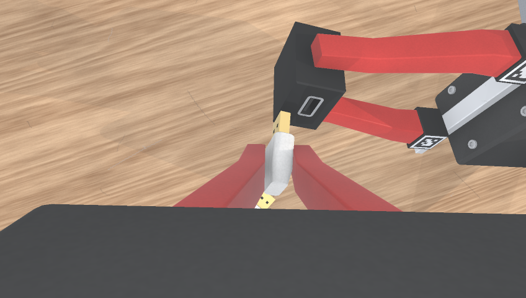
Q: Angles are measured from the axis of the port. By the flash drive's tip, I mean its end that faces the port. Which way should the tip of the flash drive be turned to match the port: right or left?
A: Left
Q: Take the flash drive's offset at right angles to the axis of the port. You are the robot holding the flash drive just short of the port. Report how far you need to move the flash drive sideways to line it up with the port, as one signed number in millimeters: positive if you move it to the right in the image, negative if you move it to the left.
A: +12.5 mm
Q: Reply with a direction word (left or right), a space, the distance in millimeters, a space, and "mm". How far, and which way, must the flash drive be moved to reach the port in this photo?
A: right 12.5 mm
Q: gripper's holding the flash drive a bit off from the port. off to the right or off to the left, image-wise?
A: to the left
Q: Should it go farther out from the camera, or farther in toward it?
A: Farther in toward the camera, 2.2 mm.
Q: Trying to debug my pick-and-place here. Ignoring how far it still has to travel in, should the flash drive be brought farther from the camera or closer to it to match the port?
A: Closer
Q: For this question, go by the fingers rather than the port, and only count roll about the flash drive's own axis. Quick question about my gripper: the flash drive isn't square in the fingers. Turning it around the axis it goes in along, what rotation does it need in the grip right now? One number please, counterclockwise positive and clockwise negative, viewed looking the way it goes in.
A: 14°
